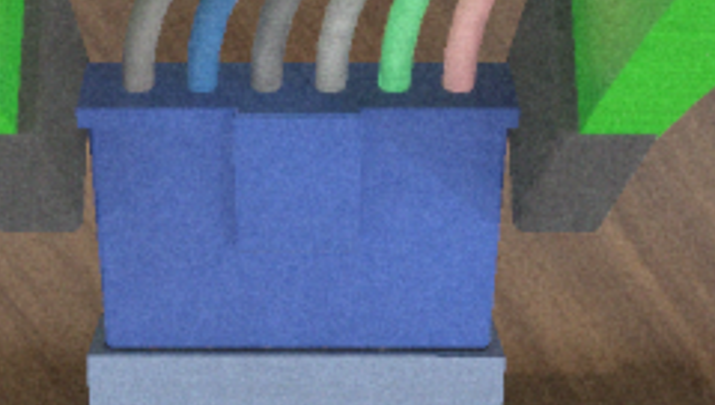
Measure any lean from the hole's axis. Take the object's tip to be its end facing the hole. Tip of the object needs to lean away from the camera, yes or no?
No
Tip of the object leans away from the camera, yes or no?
Yes
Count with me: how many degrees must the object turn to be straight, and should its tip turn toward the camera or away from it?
15 degrees, toward the camera.
